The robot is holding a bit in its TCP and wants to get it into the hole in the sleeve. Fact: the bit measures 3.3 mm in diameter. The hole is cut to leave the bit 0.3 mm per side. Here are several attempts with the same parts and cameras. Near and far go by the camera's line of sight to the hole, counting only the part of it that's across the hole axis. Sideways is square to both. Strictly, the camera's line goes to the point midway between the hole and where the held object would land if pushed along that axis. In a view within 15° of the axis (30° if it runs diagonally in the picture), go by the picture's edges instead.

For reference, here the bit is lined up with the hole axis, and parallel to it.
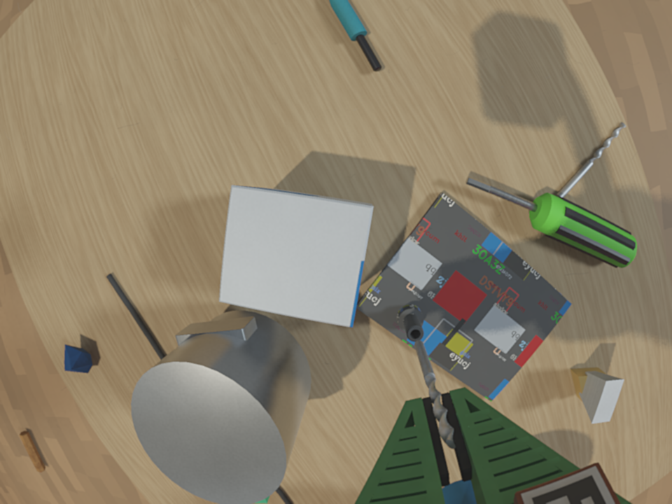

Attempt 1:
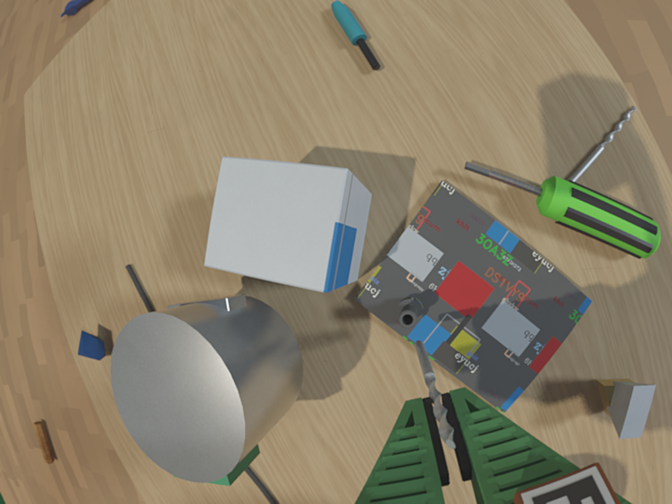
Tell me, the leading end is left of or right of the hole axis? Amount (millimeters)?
Right, 4.1 mm
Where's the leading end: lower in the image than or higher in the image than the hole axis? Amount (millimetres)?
Lower, 8.5 mm
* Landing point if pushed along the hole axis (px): (418, 343)

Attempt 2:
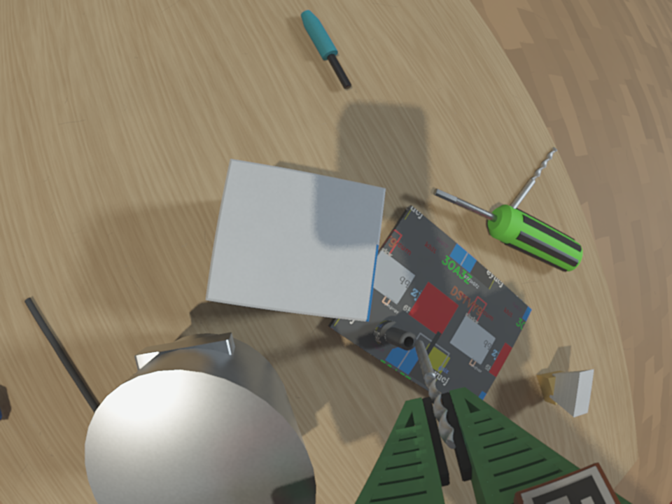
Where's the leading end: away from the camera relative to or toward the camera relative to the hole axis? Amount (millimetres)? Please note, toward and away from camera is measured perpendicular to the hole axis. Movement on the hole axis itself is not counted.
Away, 3.1 mm
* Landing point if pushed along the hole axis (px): (416, 343)

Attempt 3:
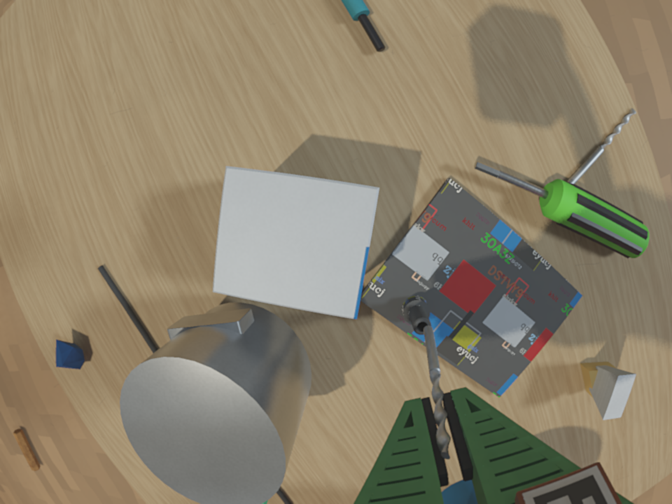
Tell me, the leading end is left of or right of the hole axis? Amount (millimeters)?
Right, 1.5 mm
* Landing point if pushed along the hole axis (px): (426, 325)

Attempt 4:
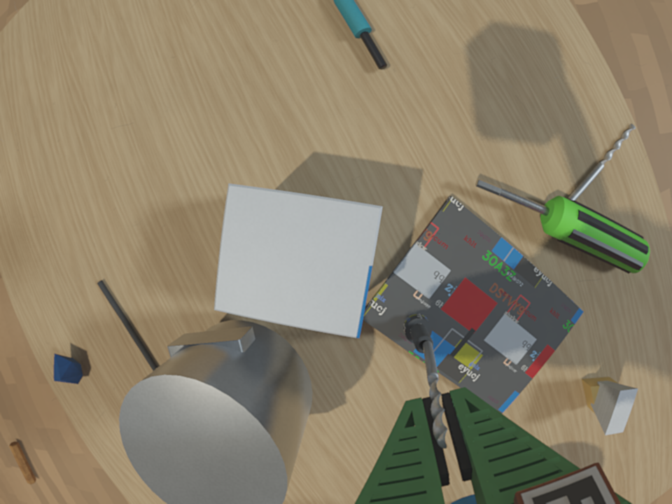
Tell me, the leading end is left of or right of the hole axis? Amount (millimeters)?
Right, 1.0 mm
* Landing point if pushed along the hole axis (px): (427, 344)

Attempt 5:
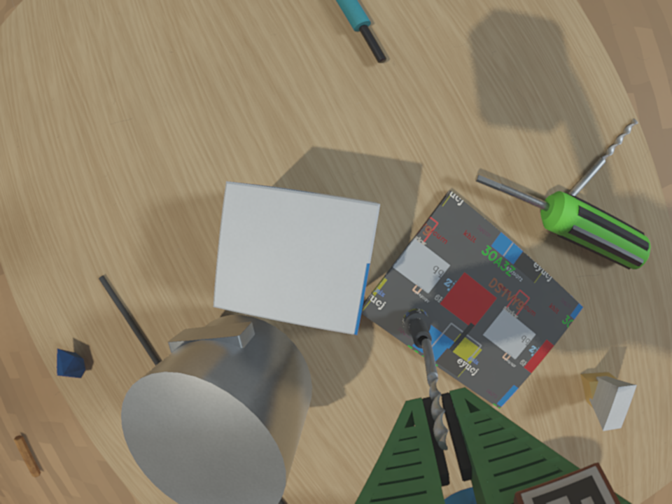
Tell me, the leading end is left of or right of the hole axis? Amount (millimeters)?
Right, 0.9 mm
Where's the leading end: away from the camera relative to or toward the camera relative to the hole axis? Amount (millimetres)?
Away, 0.5 mm
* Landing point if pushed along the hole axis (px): (425, 340)

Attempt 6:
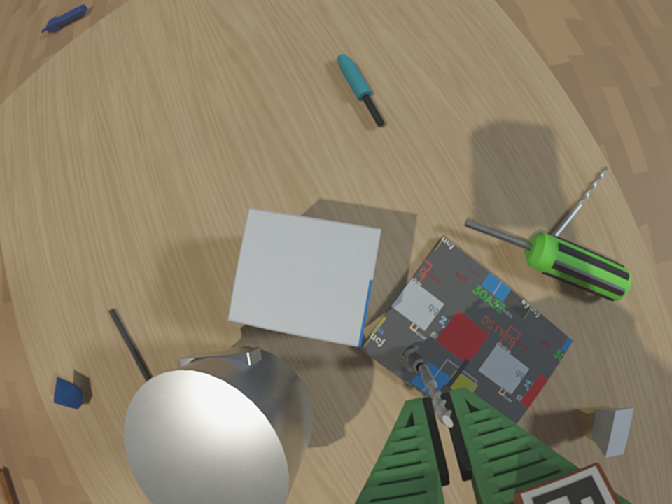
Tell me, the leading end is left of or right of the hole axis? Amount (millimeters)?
Left, 0.2 mm
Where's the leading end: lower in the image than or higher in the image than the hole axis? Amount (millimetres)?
Higher, 1.0 mm
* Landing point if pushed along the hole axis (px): (420, 364)
